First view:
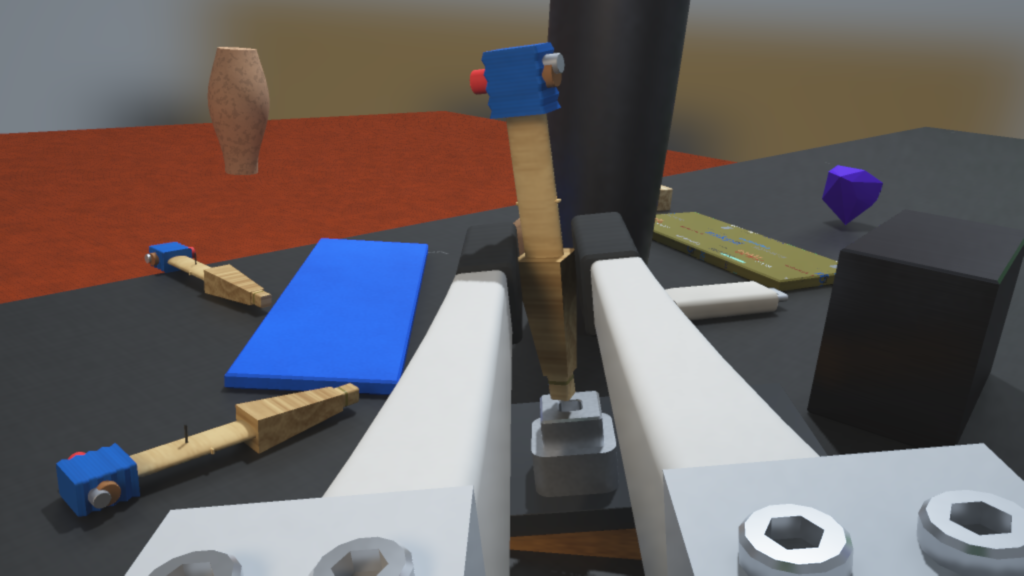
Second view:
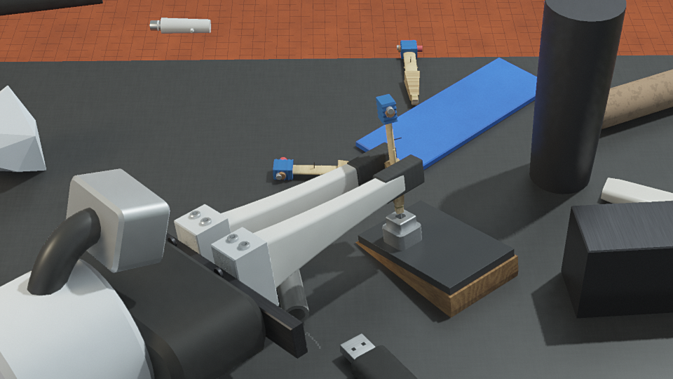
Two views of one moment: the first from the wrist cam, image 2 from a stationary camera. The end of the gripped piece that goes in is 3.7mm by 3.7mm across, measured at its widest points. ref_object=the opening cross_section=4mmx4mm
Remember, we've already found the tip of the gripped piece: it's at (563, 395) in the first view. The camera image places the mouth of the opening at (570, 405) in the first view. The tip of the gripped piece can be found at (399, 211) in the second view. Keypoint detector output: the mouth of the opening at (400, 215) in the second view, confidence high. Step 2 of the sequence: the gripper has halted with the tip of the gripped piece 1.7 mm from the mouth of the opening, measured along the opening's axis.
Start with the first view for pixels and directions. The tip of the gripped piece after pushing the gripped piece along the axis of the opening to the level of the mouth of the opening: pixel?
(563, 404)
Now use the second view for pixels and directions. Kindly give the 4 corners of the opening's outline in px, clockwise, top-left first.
(394, 216), (400, 212), (406, 215), (400, 219)
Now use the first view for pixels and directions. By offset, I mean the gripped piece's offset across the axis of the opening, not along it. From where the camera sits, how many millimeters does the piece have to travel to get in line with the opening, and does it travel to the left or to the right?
1 mm, to the right
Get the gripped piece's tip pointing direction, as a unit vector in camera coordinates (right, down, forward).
[0.14, 0.94, 0.31]
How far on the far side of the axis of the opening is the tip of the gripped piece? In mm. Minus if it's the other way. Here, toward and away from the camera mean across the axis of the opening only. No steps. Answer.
0
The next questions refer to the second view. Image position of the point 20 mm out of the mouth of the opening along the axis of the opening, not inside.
(397, 179)
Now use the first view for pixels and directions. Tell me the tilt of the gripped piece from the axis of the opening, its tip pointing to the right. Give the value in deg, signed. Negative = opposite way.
2
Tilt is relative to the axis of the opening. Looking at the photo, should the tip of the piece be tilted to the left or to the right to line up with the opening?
To the left.
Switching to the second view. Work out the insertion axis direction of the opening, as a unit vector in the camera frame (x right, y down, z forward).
[0.11, 0.85, 0.52]
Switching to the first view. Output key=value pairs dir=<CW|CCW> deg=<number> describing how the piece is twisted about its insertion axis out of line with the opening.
dir=CW deg=23
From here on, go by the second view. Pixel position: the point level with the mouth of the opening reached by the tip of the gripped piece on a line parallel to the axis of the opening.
(399, 214)
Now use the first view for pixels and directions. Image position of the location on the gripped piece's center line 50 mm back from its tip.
(524, 108)
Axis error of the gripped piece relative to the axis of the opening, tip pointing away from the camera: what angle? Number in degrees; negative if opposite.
0
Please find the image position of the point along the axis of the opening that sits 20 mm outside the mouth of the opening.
(560, 298)
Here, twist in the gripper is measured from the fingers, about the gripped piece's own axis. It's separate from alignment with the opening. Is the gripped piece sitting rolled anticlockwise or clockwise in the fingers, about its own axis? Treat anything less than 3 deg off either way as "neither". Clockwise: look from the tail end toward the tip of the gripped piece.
clockwise
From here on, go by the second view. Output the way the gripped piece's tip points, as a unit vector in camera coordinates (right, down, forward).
[0.13, 0.86, 0.50]
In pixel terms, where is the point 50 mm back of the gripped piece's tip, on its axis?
(387, 117)
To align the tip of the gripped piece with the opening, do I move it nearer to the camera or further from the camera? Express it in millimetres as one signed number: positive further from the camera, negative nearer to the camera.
-1
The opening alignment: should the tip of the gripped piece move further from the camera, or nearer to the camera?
nearer
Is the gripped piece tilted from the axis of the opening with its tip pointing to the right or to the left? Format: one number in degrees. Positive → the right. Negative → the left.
1
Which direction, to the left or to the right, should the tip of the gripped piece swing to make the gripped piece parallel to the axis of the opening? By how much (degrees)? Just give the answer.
left, 1 deg
